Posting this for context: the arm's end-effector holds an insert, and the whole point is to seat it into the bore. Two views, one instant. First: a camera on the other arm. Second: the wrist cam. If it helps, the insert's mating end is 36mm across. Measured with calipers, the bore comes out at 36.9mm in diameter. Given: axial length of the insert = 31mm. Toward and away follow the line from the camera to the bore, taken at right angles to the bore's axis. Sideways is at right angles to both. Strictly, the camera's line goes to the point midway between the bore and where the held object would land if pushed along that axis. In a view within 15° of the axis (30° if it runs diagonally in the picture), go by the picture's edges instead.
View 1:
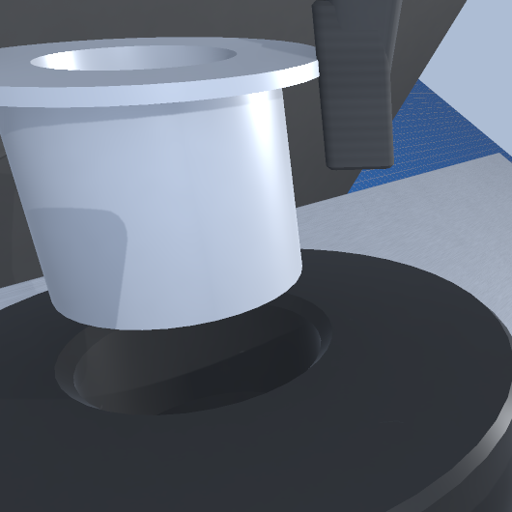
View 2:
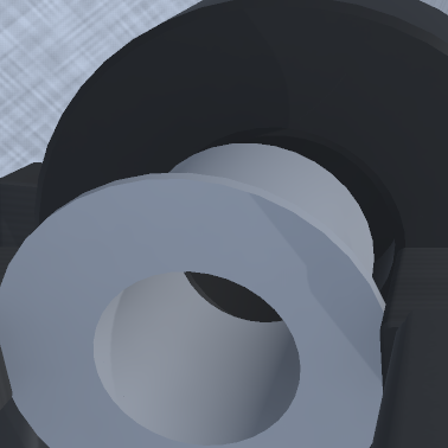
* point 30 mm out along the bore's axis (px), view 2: [236, 336]
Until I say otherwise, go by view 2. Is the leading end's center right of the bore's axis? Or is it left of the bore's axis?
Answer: left
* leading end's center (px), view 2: [258, 252]
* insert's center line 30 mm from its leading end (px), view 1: [140, 67]
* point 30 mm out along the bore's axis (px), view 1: [161, 147]
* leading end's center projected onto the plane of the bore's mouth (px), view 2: [272, 226]
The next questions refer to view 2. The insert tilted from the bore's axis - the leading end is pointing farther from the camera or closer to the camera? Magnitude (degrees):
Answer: 0°
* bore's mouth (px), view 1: [200, 341]
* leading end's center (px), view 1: [182, 275]
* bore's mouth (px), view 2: [283, 243]
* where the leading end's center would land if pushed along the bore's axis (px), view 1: [194, 332]
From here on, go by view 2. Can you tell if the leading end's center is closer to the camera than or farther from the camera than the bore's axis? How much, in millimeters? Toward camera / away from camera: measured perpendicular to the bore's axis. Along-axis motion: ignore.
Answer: closer, 1.9 mm
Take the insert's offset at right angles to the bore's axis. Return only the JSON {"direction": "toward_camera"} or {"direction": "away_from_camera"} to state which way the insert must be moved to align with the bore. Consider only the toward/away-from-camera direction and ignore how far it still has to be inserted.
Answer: {"direction": "away_from_camera"}
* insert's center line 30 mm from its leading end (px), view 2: [201, 356]
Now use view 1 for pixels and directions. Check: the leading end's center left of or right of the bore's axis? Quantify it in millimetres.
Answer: left, 0.6 mm
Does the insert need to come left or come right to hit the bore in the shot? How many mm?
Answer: Right, 0.6 mm
